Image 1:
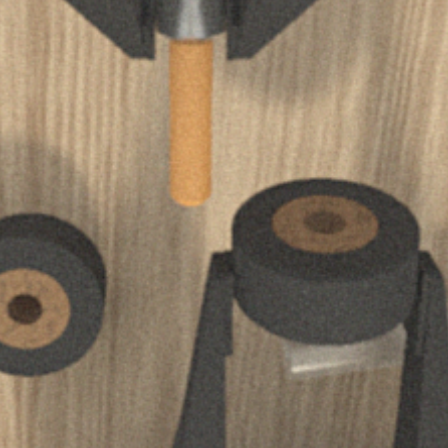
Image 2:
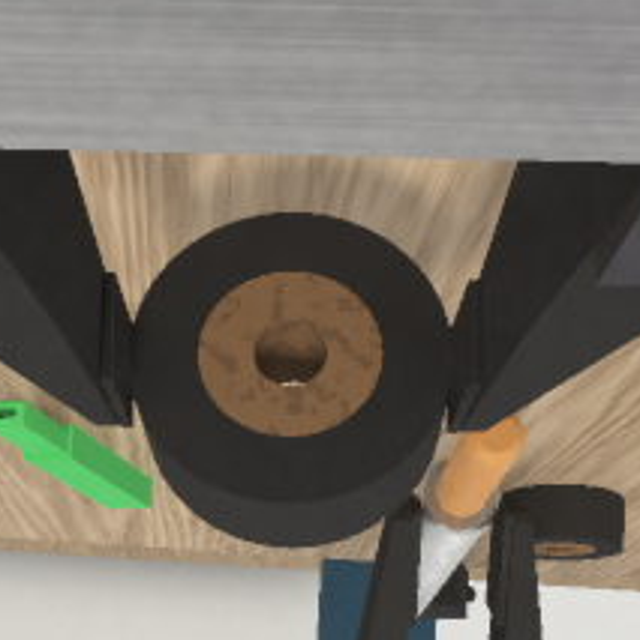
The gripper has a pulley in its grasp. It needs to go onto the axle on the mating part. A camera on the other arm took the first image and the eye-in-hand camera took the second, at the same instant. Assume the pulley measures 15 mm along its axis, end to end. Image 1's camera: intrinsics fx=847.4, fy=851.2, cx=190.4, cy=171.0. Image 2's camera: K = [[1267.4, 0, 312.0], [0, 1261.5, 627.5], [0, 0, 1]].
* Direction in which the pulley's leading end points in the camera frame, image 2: [0.01, 0.28, 0.96]
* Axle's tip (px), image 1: [190, 200]
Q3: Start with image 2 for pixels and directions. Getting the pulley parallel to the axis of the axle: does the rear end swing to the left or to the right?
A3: Right
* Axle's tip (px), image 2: [496, 432]
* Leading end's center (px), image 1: [324, 222]
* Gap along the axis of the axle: 4.7 mm
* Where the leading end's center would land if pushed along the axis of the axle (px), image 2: [293, 424]
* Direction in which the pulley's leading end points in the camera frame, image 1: [-0.04, -0.87, -0.49]
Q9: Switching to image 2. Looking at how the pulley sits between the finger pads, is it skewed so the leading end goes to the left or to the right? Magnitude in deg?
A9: Right, 2.1 degrees
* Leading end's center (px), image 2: [293, 412]
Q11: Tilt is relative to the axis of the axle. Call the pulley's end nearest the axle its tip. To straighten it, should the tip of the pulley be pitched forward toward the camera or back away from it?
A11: The tip should be pitched back away from the camera.
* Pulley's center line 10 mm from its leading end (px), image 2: [291, 372]
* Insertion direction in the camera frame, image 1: [0.00, -0.93, -0.36]
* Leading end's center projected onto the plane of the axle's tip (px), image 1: [326, 199]
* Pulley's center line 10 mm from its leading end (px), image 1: [323, 266]
